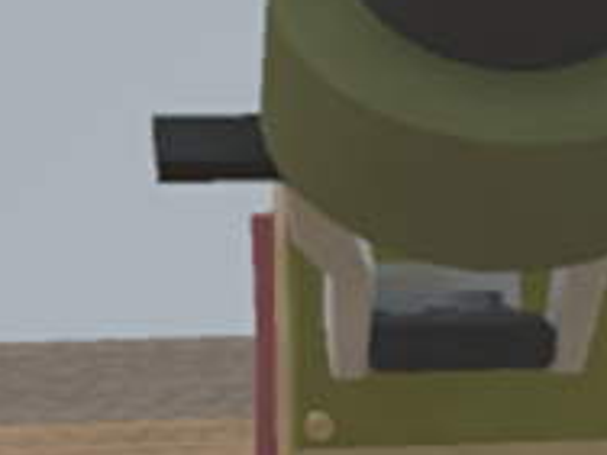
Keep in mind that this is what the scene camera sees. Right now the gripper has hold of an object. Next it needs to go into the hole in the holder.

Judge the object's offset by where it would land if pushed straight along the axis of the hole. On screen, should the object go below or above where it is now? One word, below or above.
below
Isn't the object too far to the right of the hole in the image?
No
